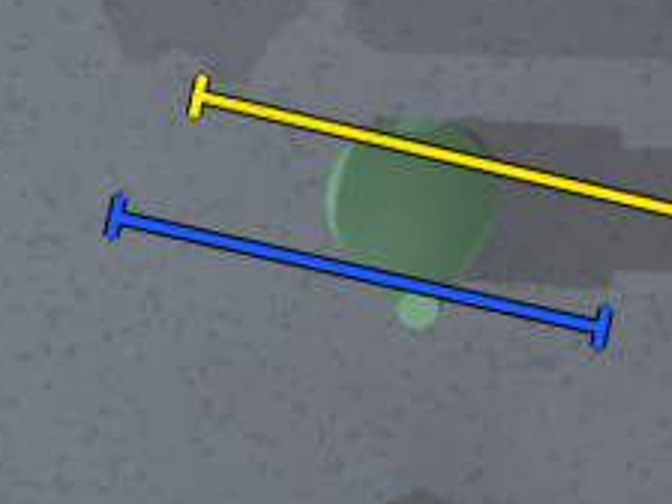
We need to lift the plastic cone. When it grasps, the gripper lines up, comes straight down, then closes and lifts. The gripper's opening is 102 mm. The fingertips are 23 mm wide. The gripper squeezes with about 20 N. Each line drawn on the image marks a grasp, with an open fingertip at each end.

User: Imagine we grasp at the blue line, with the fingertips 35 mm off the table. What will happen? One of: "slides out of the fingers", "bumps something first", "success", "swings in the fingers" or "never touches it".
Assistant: success
